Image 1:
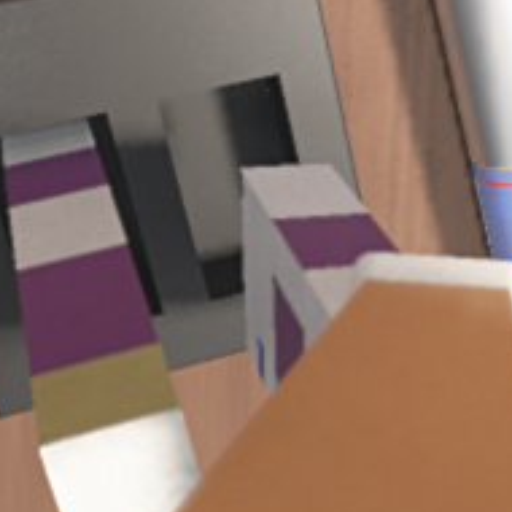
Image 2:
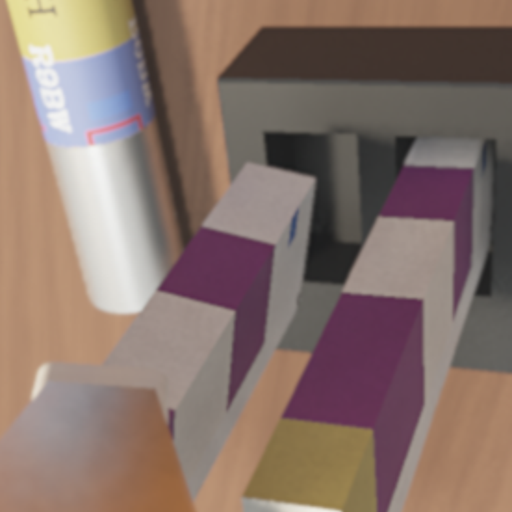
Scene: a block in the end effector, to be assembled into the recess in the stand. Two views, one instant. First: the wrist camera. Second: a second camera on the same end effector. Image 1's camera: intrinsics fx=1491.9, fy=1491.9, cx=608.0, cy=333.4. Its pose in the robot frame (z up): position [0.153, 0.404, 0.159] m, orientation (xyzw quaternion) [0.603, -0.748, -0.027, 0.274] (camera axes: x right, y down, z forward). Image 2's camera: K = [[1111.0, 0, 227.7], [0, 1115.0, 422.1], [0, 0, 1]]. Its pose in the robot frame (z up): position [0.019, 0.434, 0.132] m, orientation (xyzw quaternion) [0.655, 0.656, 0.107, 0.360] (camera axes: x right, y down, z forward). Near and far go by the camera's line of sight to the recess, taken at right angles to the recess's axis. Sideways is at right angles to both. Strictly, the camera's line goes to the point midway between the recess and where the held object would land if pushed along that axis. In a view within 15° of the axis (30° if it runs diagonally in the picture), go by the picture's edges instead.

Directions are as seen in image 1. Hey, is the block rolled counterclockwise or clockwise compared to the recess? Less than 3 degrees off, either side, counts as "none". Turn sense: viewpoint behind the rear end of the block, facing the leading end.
Clockwise
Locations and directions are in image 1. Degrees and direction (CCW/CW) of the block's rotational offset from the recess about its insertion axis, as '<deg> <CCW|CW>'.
11.1 CW
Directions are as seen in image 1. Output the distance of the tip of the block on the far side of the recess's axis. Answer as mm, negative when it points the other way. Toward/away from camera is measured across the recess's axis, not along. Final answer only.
3.9
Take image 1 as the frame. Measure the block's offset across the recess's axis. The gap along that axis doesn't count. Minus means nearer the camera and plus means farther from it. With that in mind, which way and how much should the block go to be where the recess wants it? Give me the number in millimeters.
-3.9 mm
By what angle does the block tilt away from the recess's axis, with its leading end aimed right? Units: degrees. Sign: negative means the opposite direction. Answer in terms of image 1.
0.0
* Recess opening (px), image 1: (244, 189)
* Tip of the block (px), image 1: (287, 256)
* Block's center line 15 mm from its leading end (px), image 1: (317, 305)
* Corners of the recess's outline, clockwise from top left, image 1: (156, 100), (279, 73), (324, 271), (210, 301)
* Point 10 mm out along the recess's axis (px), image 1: (259, 216)
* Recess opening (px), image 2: (314, 211)
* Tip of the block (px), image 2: (273, 236)
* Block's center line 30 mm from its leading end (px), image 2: (196, 363)
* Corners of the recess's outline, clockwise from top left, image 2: (262, 130), (356, 134), (363, 287), (278, 279)
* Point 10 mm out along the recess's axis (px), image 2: (295, 245)
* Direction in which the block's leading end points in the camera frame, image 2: [0.33, -0.61, 0.72]
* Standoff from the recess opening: 14.4 mm
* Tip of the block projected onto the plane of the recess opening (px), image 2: (303, 188)
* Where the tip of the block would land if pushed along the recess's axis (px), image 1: (263, 216)
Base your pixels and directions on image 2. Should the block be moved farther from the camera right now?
Yes
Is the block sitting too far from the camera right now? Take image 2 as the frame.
No
